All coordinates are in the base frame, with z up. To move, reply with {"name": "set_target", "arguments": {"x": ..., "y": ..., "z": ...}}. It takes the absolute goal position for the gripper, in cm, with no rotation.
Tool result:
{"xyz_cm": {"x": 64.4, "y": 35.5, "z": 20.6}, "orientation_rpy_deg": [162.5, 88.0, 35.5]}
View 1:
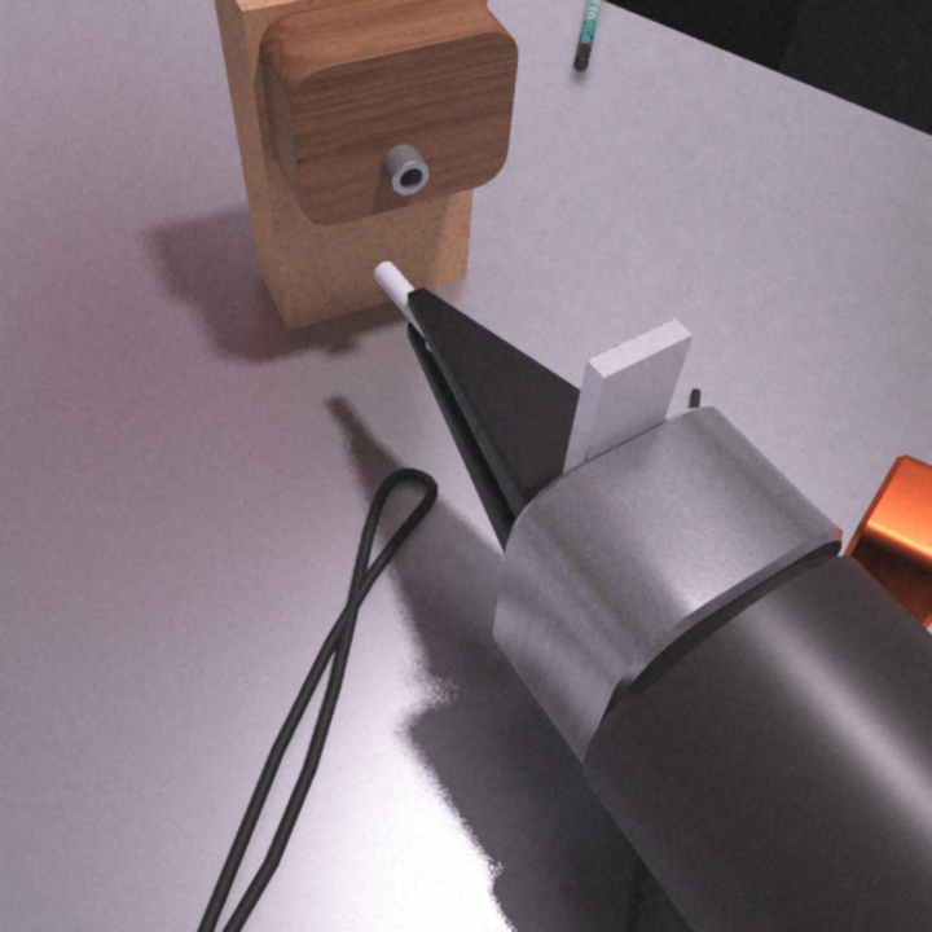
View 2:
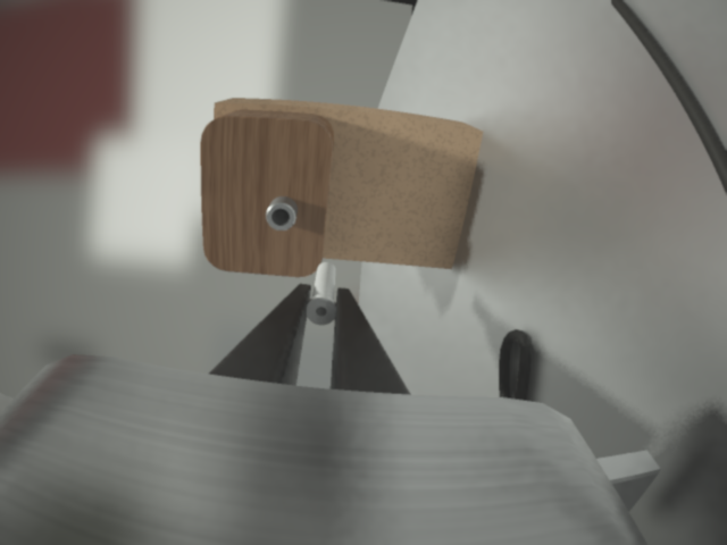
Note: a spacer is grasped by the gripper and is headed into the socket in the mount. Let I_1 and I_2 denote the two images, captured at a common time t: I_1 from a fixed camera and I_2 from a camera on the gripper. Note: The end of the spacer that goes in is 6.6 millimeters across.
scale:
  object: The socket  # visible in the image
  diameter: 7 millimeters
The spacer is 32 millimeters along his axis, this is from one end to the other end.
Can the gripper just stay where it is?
{"name": "set_target", "arguments": {"x": 64.4, "y": 35.5, "z": 20.6}}
